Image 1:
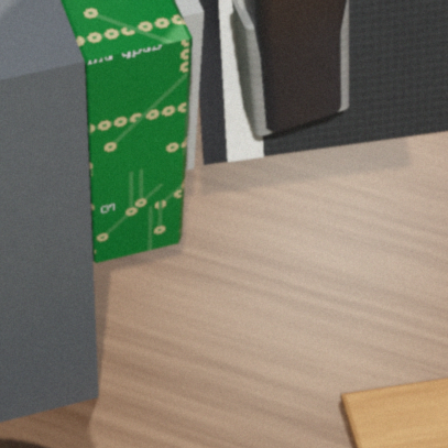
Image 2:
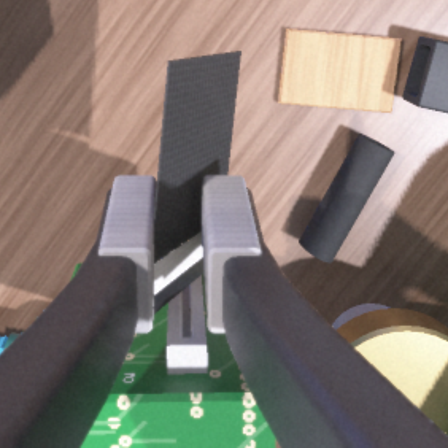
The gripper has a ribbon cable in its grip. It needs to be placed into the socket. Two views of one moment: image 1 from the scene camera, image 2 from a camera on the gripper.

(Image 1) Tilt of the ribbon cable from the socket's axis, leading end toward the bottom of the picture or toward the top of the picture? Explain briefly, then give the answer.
Leading end at (198, 79)
30 mm back along its center line: (381, 55)
If it were straight, that would be at (373, 40)
The difference has a component of 15.9 px toward the bottom of the picture
At about 6.28 px/mm, that's 15.9 / 6.28 = 2.5 mm
Its back end leans asin(2.5 / 30) = 5° that way, so its leading end points toward the top of the picture
Answer: Up
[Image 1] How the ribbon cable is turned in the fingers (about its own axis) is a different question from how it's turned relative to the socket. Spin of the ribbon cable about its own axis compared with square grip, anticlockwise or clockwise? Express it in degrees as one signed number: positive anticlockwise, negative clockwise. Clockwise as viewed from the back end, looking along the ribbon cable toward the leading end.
-30
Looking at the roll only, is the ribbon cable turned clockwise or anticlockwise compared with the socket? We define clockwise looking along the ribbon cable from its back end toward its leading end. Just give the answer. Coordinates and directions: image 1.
Clockwise
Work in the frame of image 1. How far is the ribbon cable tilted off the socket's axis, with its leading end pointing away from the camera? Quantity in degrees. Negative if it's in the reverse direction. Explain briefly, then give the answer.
Leading end at (198, 79)
30 mm back along its center line: (381, 55)
If it were straight, that would be at (373, 40)
The difference has a component of 6.4 px nearer to the camera
At about 2.46 px/mm, that's 6.4 / 2.46 = 2.6 mm
Its back end leans asin(2.6 / 30) = 5° that way, so its leading end points further from the camera
Answer: 5
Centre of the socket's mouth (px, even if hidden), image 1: (192, 81)
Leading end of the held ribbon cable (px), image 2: (185, 286)
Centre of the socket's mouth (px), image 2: (185, 290)
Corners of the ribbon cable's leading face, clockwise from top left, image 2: (145, 318), (215, 260), (218, 261), (148, 319)
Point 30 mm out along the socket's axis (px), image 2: (181, 139)
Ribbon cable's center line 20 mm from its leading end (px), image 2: (195, 187)
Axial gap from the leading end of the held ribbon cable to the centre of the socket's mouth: 1.0 mm
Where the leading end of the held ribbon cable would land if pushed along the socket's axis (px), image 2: (185, 291)
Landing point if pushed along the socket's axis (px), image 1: (192, 80)
